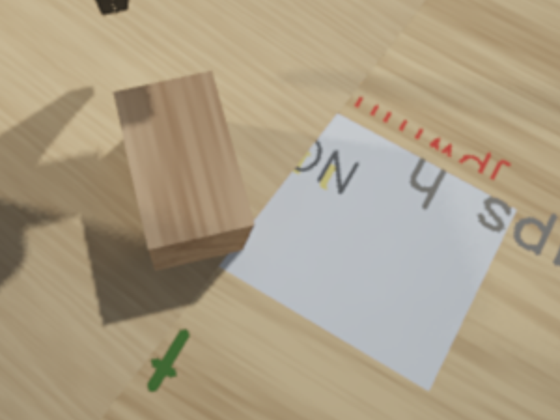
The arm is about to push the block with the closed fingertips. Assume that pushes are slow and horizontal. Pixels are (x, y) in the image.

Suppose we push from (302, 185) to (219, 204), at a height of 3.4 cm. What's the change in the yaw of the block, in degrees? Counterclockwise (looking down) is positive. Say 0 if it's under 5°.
-19
